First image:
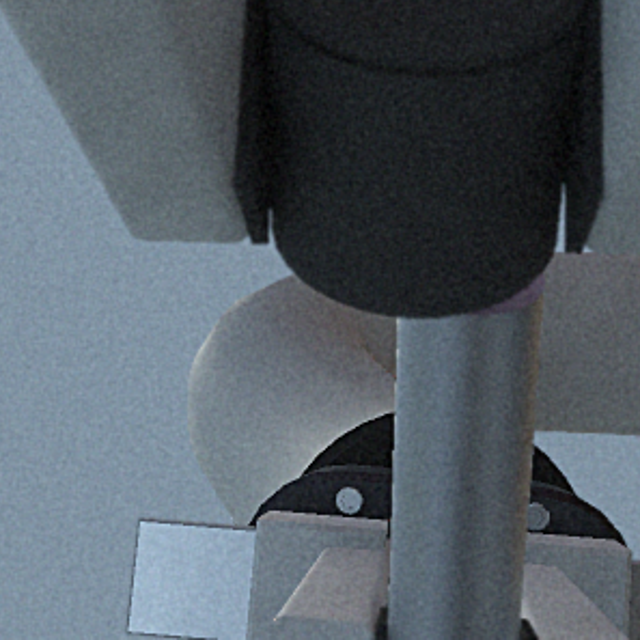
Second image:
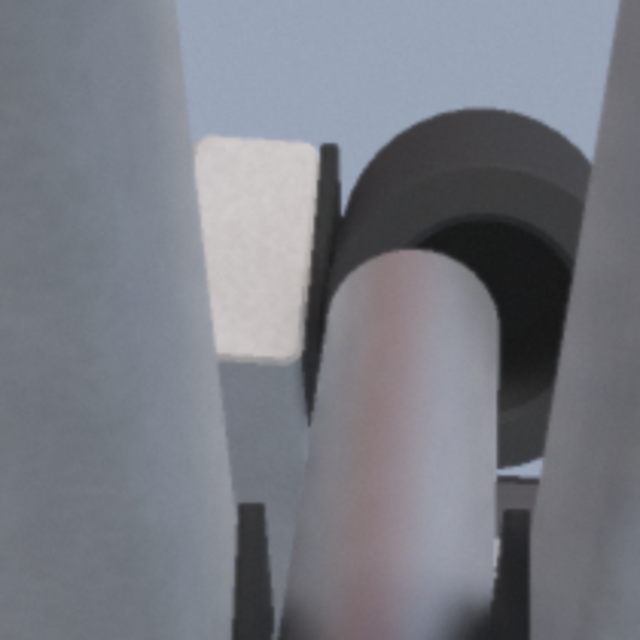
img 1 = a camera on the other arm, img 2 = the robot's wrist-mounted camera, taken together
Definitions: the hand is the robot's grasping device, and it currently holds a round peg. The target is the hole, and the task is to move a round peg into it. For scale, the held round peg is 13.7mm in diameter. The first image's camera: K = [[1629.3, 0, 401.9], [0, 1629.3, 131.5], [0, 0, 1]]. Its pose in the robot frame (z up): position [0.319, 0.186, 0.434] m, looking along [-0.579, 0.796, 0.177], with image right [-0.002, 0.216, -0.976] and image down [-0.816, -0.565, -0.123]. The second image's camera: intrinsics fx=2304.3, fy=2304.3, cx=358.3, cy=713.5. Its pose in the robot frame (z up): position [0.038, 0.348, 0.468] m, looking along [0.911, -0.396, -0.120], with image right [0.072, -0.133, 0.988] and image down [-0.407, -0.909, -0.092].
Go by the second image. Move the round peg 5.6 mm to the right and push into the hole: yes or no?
No. Tilt the round peg's back end 11.3° toward the top of the picture, pivoting on its leading end. Then make that move, and push it straight in.
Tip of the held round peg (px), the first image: [472, 277]
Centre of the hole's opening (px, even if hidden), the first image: [414, 225]
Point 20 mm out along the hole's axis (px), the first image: [406, 382]
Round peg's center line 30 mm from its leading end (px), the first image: [458, 535]
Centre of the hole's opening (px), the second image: [481, 321]
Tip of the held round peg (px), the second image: [412, 329]
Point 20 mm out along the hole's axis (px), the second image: [484, 387]
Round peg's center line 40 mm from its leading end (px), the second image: [389, 595]
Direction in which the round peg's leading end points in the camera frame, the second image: [0.06, -0.57, 0.82]
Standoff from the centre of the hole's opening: 6.6 mm
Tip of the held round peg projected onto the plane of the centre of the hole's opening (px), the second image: [413, 309]
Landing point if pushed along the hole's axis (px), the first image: [476, 223]
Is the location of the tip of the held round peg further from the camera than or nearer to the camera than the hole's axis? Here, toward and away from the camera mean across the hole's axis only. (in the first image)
Further
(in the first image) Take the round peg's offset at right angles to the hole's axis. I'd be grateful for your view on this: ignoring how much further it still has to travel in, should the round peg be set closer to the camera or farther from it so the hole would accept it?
closer
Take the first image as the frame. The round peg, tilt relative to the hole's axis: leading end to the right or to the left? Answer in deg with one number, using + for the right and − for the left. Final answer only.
-0.9
